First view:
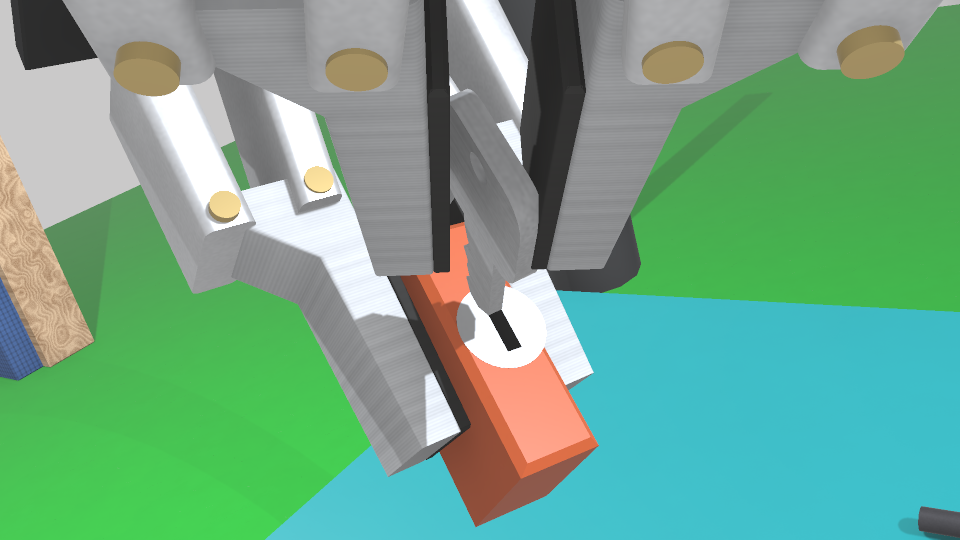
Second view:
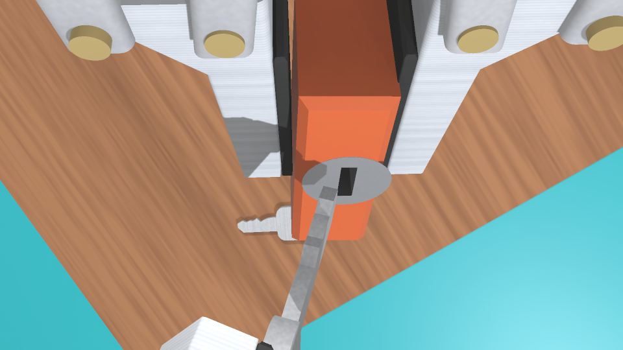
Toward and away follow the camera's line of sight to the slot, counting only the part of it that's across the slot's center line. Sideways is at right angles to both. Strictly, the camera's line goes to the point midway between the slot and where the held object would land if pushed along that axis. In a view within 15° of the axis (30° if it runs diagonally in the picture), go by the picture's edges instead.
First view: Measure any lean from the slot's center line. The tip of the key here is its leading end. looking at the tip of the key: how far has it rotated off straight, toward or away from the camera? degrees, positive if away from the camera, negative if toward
+14°
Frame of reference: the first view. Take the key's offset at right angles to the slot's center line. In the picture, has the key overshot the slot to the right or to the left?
It has overshot to the left.
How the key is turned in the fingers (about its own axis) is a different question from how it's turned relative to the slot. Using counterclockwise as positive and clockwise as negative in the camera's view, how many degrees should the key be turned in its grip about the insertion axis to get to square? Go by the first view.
-25°
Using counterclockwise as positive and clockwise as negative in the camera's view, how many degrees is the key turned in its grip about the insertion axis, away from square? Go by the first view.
+25°
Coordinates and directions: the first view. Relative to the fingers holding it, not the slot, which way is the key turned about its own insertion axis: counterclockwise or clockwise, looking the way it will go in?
Counterclockwise
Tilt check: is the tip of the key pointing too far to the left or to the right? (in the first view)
right
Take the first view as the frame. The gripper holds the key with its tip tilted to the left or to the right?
The tip is tilted to the right.
